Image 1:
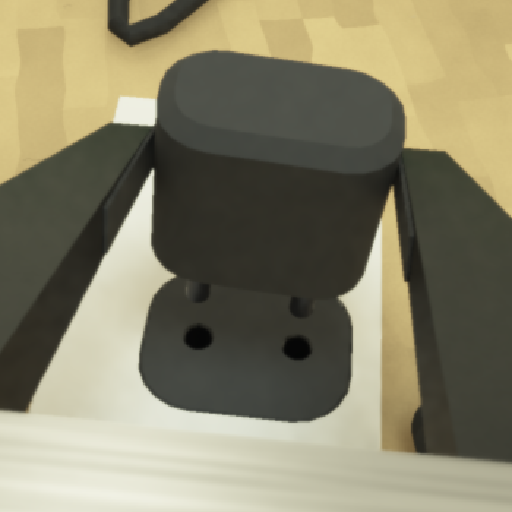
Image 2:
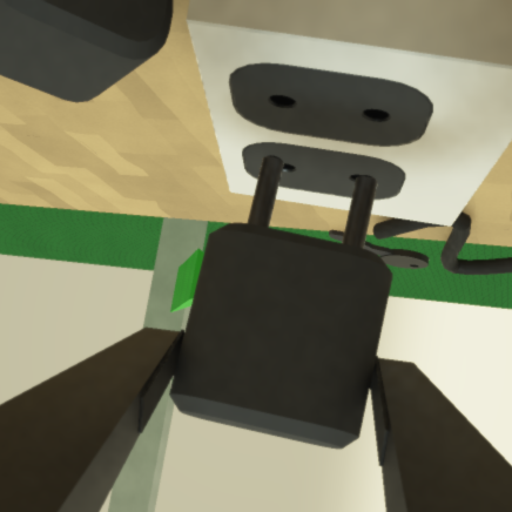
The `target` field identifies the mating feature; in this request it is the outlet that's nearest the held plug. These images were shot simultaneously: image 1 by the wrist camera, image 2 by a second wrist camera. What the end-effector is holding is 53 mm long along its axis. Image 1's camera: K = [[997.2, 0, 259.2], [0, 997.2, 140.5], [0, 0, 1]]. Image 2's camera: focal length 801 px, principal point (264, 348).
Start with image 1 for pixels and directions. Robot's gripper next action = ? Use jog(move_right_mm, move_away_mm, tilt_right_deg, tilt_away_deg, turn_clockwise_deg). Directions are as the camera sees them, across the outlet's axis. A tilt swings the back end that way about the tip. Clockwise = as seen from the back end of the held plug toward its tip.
jog(0.3, 0.0, -3, 3, -1)
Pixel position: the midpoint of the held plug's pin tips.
(249, 302)
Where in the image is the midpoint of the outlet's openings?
(247, 341)
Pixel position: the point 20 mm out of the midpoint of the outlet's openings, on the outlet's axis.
(252, 277)
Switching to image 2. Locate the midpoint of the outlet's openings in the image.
(328, 108)
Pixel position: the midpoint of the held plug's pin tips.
(320, 168)
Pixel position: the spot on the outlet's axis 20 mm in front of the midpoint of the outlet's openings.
(312, 204)
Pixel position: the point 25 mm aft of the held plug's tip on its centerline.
(293, 288)
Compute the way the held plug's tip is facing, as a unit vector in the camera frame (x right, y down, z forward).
[0.22, -0.96, 0.16]
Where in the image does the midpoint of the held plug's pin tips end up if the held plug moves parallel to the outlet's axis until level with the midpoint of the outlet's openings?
(330, 108)
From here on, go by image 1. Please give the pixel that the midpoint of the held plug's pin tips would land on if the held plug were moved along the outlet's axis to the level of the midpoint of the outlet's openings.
(245, 341)
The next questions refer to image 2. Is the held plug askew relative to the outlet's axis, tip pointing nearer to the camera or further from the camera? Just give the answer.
further
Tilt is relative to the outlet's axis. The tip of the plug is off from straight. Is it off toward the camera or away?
away
